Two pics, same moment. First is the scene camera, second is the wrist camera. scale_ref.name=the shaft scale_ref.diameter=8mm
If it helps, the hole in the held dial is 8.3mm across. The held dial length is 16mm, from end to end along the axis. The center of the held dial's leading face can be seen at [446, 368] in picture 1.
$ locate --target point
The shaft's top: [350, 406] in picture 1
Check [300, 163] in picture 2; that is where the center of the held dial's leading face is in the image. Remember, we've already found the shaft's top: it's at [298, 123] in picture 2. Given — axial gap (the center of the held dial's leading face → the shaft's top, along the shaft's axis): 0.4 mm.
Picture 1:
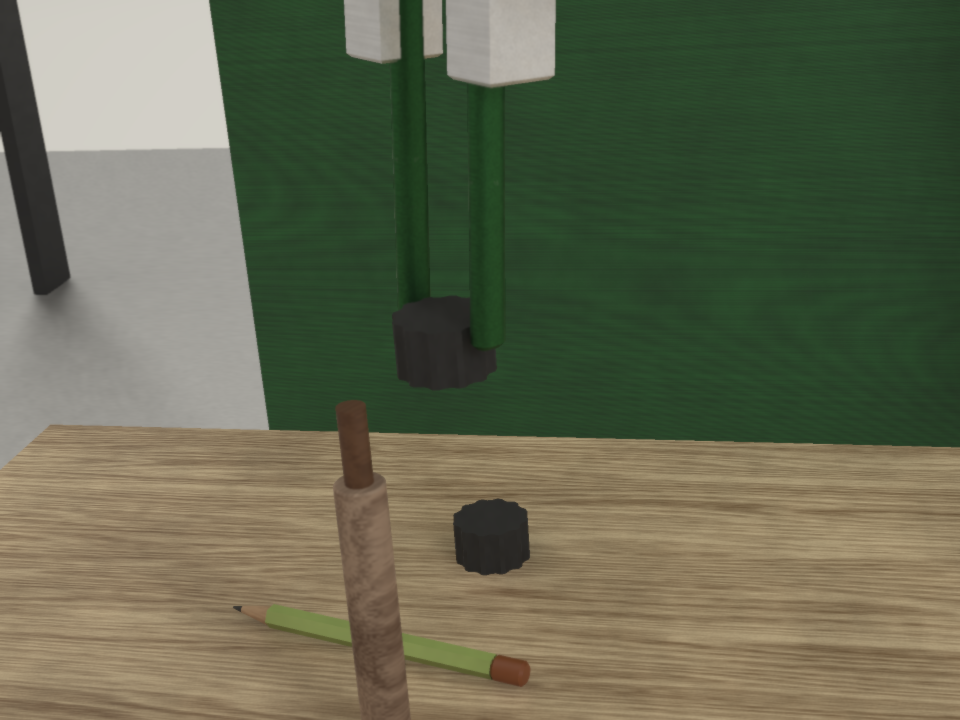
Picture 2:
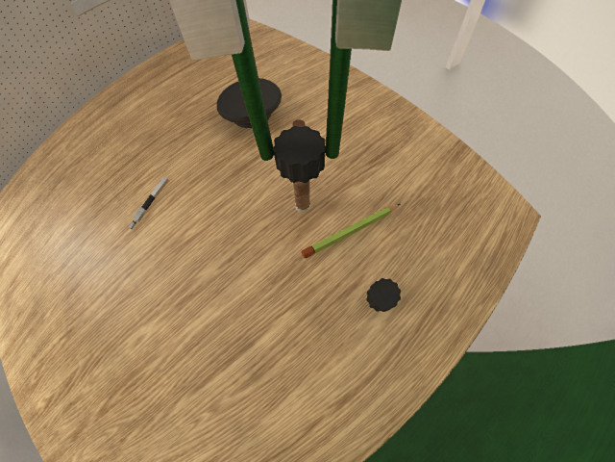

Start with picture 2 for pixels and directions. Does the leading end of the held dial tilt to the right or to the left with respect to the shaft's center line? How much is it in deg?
Right, 1°

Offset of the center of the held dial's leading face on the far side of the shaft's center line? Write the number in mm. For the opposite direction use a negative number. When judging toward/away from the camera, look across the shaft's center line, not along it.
-32.5

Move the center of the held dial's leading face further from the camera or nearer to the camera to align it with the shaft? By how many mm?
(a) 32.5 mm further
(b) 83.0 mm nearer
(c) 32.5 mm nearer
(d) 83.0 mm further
a

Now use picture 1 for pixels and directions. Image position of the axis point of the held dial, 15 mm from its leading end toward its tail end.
[442, 318]

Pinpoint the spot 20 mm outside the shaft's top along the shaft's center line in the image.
[342, 336]

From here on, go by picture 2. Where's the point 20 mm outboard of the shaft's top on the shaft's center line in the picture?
[297, 100]

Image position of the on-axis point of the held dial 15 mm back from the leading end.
[299, 146]

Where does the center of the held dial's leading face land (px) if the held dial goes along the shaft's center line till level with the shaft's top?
[300, 163]

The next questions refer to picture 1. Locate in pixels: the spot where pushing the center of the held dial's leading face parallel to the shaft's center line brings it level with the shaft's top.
[446, 370]

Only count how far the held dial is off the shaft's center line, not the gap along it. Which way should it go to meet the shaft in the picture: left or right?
Left

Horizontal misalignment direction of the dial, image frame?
right
